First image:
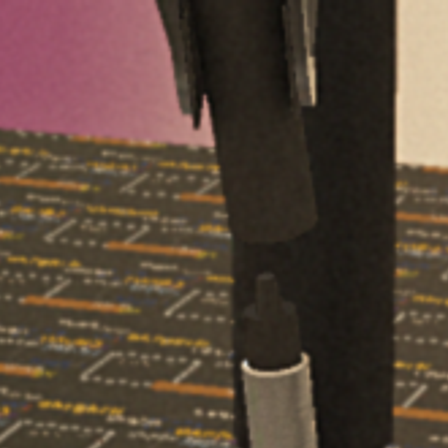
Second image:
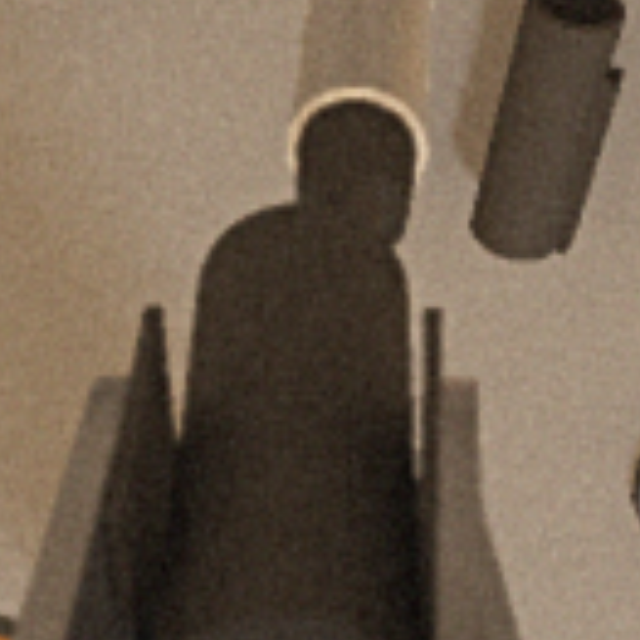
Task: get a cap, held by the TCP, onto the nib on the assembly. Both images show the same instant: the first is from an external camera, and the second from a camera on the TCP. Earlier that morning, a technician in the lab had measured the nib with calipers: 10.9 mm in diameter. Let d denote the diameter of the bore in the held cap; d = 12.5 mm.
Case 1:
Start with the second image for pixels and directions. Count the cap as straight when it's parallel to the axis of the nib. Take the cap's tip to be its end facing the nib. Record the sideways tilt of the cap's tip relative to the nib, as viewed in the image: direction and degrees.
Left, 2°
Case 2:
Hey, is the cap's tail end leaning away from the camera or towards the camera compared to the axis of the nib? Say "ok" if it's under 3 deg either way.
towards
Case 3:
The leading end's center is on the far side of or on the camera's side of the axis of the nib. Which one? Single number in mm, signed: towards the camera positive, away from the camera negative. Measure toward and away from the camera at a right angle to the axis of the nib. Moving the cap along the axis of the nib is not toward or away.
4.2
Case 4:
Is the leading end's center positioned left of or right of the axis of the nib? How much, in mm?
left, 3.3 mm
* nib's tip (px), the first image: (265, 276)
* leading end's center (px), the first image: (273, 224)
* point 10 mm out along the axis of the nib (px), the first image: (260, 225)
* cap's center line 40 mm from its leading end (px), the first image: (239, 18)
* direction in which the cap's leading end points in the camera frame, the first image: [0.13, 0.81, 0.57]
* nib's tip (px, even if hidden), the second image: (348, 258)
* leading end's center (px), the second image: (303, 294)
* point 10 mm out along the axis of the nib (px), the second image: (342, 328)
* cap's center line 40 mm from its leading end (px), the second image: (291, 622)
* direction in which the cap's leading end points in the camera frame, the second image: [-0.05, -0.58, 0.82]
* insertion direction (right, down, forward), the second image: [0.00, -0.64, 0.77]
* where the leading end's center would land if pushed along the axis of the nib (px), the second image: (312, 211)
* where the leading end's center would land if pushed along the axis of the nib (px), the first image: (279, 284)
